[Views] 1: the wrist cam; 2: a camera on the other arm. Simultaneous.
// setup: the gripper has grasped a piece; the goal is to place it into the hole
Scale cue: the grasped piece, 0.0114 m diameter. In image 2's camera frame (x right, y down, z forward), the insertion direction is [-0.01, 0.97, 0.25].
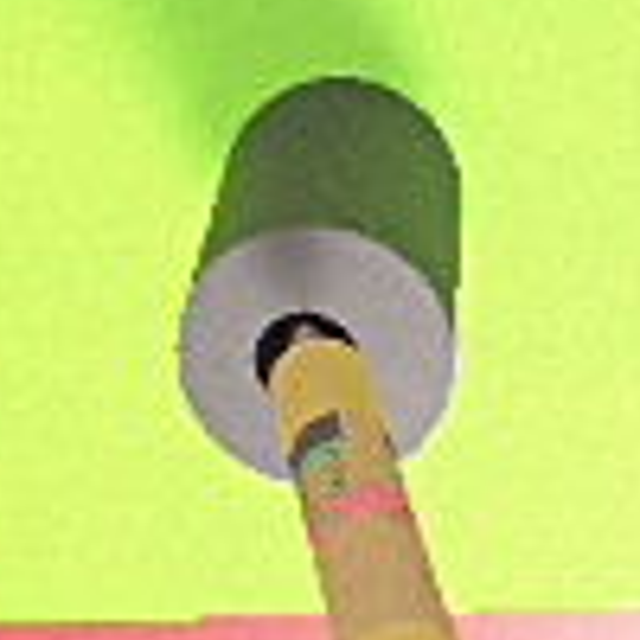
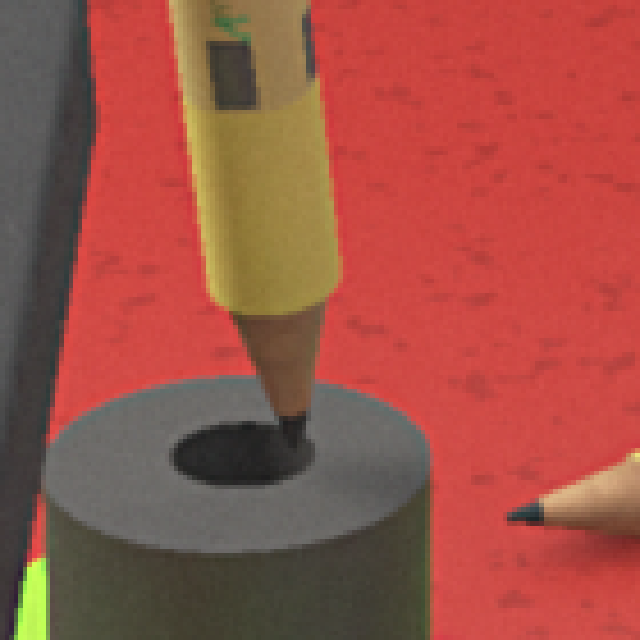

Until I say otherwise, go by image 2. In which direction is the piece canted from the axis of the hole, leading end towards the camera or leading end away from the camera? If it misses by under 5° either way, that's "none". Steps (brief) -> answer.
If it were straight, the piece would be seen about 64° from end-on
It's seen about 55° from end-on
Its rear end leans 64 - 55 = 9° towards the camera, so its leading end points away from the camera
=> away
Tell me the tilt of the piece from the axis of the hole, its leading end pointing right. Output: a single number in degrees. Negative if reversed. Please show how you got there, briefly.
Leading end at (296, 445)
30 mm back along its center line: (258, 152)
If it were straight, that would be at (292, 125)
The difference has a component of 34.1 px left
At about 11.8 px/mm, that's 34.1 / 11.8 = 2.9 mm
Its rear end leans asin(2.9 / 30) = 6° that way, so its leading end points right
=> 6
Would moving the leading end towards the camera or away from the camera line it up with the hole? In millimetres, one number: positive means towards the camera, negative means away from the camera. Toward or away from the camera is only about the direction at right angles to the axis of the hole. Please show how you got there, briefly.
Image 2: leading end at (296, 445), hole at (243, 454)
Image 1: leading end at (302, 326), hole at (306, 361)
Let g be the gap along the axis, d the offset away from image 2's camera, and s the offset to the right in image 2
s ≈ 4.7 mm
In image 2 it looks 0.6 mm out along the axis: 0.9 g + 0.44 d = 0.6
In image 1 it looks -1.2 mm across the axis (right is positive): -0.7 d - 0.71 s = -1.2
Solving: g = 2.2 mm, d = -3.1 mm
=> -3.1
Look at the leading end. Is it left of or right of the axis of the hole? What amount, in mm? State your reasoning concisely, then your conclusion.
Leading end at (296, 445), hole at (243, 454)
Gap along the axis ≈ 2.1 mm
Pushed straight in, it lands at (296, 467)
Its miss has a component of 52.8 px right
Scale that way ≈ 11.33 px/mm
Offset = 52.8 / 11.33 = 4.7 mm
=> right, 4.7 mm
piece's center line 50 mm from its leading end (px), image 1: (357, 512)
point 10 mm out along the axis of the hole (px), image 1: (300, 395)
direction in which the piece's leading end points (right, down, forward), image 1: [-0.19, -0.54, 0.82]
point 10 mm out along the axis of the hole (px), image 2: (241, 350)
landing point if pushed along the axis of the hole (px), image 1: (304, 319)
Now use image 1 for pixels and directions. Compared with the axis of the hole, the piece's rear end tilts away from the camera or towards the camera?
towards
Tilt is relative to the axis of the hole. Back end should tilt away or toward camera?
away
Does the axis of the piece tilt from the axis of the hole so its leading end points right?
no
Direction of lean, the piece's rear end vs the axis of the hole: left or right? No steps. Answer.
right
